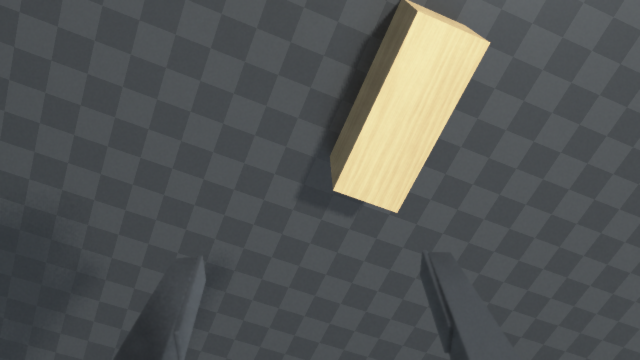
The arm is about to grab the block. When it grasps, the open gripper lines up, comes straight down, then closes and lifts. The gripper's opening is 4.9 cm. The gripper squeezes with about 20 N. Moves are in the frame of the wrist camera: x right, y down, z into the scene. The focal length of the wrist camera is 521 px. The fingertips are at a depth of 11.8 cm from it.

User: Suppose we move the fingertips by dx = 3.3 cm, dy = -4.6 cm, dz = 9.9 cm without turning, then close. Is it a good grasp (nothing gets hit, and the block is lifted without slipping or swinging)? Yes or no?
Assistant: Yes

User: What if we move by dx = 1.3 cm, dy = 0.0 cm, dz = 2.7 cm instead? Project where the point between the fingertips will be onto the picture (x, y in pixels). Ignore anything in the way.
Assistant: (360, 249)

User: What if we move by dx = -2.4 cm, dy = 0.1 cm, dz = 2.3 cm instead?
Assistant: (225, 253)

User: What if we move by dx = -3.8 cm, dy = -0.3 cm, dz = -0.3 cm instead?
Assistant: (139, 251)

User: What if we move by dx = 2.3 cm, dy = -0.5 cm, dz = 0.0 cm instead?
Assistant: (416, 243)

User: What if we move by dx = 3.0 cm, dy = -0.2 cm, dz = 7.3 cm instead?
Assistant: (396, 225)

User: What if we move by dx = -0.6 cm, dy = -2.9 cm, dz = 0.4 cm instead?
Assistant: (288, 137)

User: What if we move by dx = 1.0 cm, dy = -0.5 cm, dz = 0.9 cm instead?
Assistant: (356, 240)
